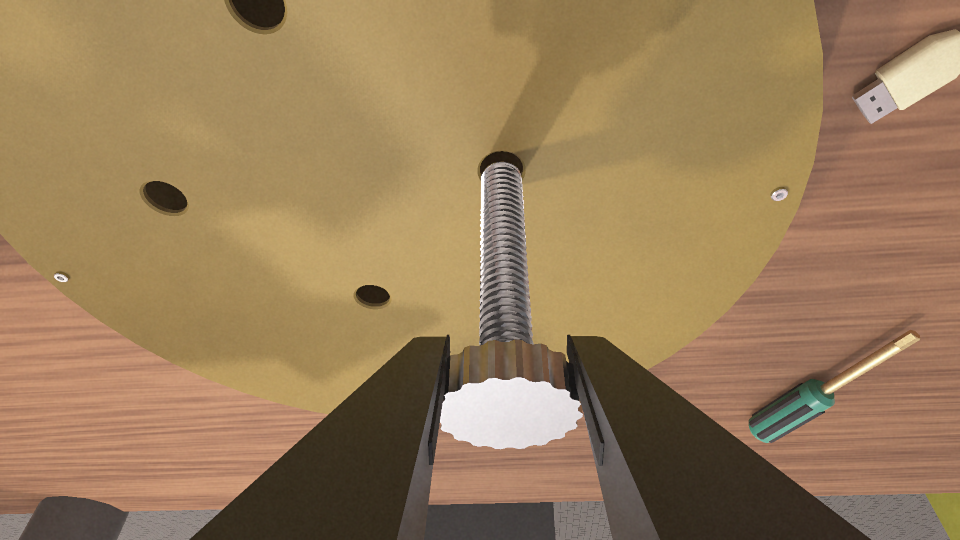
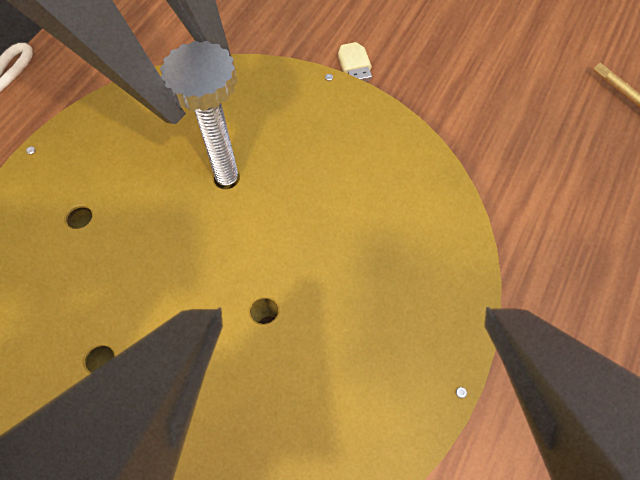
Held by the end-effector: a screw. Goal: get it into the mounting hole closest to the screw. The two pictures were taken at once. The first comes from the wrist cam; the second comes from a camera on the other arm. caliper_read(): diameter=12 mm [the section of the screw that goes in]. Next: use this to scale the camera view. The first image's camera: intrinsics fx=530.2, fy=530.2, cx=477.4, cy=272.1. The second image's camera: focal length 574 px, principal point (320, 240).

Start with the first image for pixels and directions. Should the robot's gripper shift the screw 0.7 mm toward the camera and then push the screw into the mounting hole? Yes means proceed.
Yes. It's already straight, so go ahead.
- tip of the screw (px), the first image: (501, 177)
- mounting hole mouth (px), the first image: (501, 171)
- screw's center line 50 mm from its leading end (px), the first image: (505, 310)
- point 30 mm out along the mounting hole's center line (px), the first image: (503, 241)
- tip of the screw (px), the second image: (226, 176)
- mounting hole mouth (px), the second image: (226, 177)
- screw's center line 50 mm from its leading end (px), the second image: (209, 112)
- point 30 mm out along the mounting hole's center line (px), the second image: (216, 142)
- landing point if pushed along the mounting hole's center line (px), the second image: (227, 178)
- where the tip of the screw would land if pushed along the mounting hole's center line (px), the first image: (501, 172)
